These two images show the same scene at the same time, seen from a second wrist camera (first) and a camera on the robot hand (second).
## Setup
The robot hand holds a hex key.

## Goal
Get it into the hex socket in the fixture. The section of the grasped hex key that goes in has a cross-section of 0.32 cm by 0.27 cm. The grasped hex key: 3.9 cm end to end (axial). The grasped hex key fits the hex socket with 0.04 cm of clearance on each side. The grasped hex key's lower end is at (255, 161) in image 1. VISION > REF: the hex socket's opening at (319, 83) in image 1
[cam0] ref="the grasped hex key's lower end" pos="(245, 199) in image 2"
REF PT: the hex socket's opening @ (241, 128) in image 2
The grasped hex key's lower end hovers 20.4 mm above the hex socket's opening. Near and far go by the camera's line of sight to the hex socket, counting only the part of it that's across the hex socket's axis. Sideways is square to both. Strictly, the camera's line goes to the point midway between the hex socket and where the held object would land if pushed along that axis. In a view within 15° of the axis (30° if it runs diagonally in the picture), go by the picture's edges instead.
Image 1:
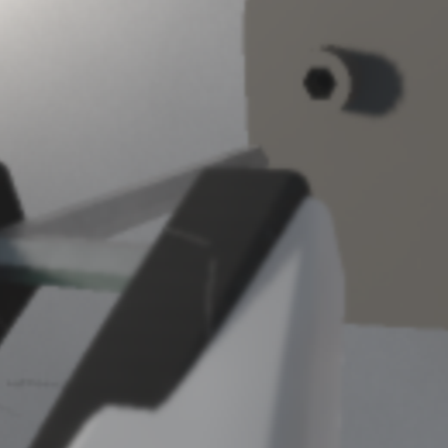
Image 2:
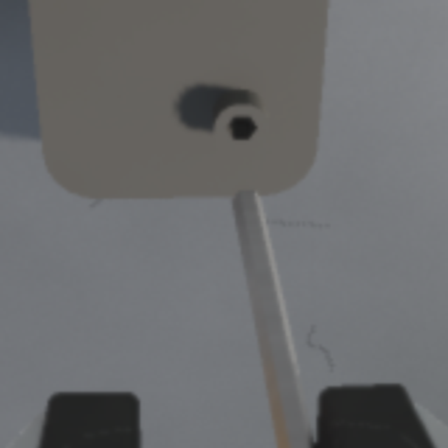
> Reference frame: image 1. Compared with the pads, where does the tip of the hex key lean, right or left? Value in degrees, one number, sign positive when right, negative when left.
3
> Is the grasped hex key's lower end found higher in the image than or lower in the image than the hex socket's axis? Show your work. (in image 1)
Tip at (255, 161), hex socket at (319, 83)
Gap along the axis ≈ 20.4 mm
Pushed straight in, it lands at (332, 118)
Its miss has a component of 37.6 px down in the image
Scale that way ≈ 9.51 px/mm
Offset = 37.6 / 9.51 = 4.0 mm
So: Lower
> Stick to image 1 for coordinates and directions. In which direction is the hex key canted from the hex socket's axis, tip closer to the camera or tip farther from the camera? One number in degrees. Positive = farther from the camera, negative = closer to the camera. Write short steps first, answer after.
Tip at (255, 161)
30 mm back along its center line: (64, 231)
If it were straight, that would be at (86, 257)
The difference has a component of 8.9 px farther from the camera
At about 11.33 px/mm, that's 8.9 / 11.33 = 0.8 mm
Its tail end leans asin(0.8 / 30) = 2° that way, so its tip points closer to the camera
So: -2
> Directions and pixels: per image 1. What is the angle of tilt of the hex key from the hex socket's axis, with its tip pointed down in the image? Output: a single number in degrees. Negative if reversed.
4
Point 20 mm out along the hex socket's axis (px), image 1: (241, 118)
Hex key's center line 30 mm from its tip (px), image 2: (291, 422)
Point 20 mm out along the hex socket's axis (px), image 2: (255, 225)
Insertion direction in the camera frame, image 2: [0.00, -0.58, 0.81]
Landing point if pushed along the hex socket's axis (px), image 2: (232, 102)
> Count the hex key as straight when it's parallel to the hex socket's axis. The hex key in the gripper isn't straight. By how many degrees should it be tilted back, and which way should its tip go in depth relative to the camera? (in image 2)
4°, tip away from the camera
